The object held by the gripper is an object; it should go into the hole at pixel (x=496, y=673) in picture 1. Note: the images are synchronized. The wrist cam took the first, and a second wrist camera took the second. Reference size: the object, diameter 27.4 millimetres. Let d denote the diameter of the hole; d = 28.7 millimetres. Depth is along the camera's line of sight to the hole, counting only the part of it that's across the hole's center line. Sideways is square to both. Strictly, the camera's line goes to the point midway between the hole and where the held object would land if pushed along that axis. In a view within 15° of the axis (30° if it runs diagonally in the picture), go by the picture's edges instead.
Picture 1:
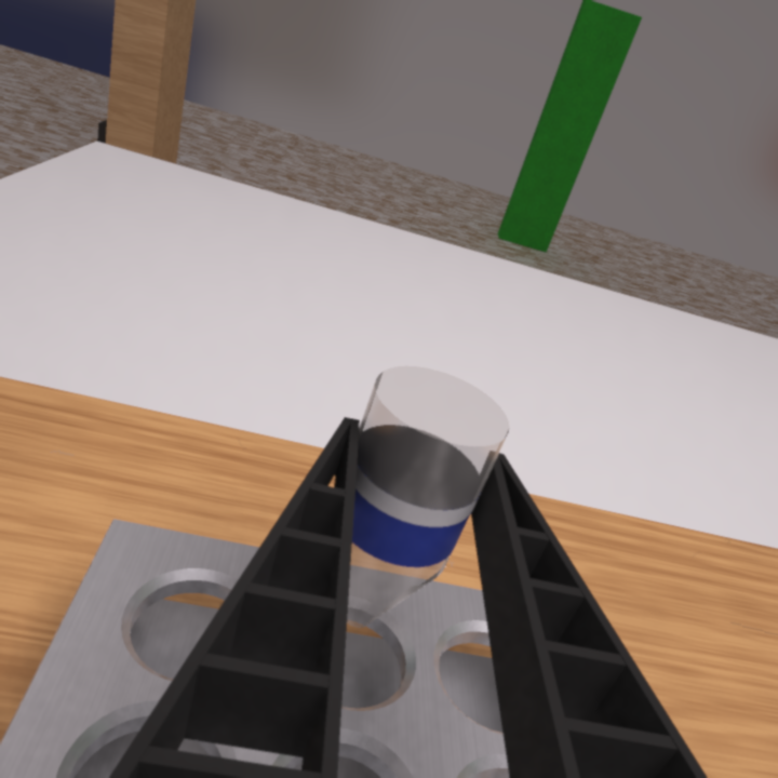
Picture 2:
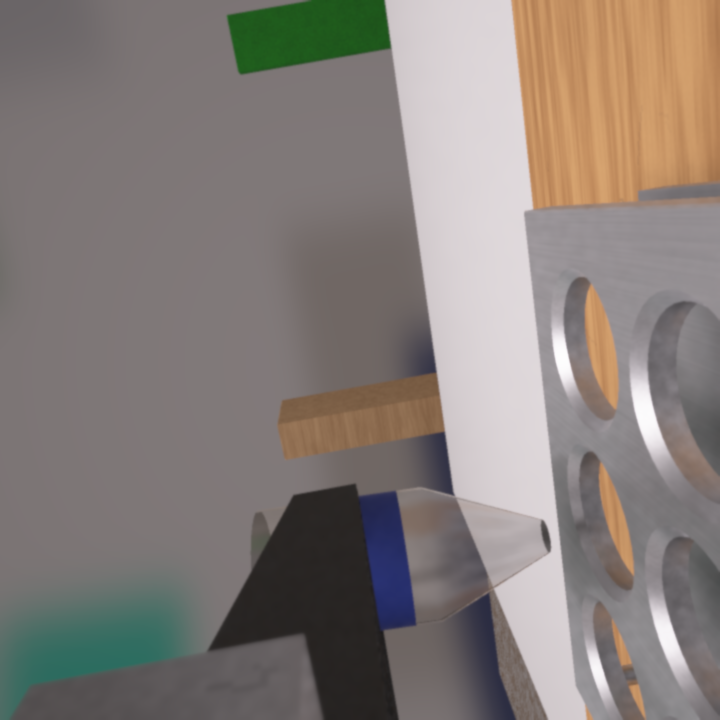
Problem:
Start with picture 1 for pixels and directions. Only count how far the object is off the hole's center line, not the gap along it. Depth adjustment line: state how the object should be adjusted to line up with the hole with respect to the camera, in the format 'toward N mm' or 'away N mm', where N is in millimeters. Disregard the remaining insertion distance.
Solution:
away 15.0 mm
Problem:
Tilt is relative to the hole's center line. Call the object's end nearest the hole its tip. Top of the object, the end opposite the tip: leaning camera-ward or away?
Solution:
Away
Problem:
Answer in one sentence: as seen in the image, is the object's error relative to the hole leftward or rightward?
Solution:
Its error is leftward.
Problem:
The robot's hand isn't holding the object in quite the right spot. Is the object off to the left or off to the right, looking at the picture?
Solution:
It's off to the left.
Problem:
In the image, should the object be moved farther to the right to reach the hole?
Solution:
Yes
